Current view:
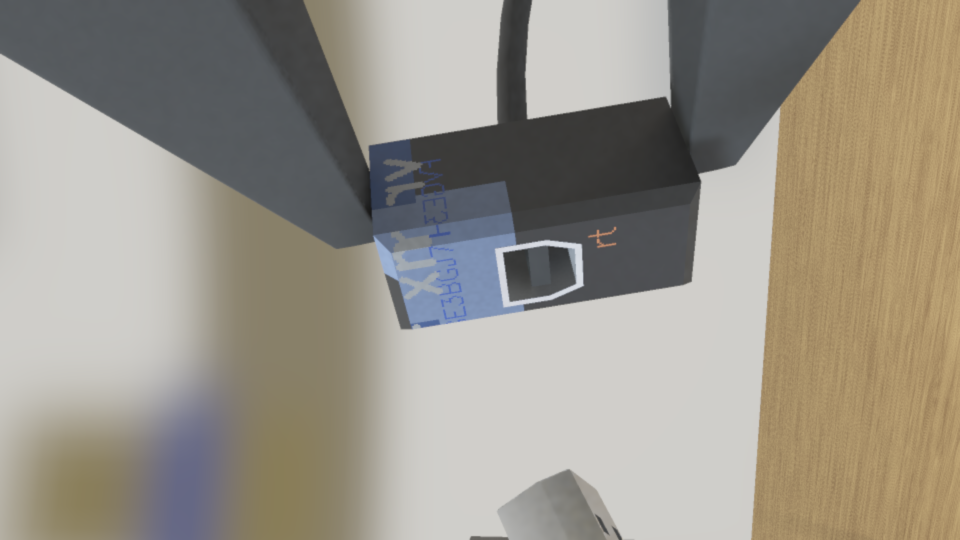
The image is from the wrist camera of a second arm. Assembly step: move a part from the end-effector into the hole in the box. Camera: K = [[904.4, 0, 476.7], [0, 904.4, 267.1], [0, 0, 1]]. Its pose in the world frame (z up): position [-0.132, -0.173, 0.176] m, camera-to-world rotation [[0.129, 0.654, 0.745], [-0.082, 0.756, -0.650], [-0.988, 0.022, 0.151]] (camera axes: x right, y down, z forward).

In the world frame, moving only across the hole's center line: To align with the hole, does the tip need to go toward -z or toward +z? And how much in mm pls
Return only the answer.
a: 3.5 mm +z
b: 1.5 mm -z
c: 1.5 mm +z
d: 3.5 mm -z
d
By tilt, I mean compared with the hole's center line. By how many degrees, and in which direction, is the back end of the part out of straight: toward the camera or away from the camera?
3°, toward the camera
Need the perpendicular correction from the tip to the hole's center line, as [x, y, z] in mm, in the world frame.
[-0.1, -0.7, -3.5]
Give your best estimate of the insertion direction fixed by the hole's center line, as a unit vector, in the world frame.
[0.00, -0.98, 0.20]
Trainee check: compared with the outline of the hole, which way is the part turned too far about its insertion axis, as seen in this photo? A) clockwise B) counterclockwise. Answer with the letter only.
B
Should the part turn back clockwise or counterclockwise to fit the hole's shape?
clockwise
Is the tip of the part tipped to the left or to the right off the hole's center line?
left
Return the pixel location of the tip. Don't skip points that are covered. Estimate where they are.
[549, 499]
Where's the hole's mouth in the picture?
[540, 272]
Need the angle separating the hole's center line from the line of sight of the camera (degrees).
49 degrees
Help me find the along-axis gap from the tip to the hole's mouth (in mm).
26.9 mm
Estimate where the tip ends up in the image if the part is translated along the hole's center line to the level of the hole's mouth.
[508, 278]
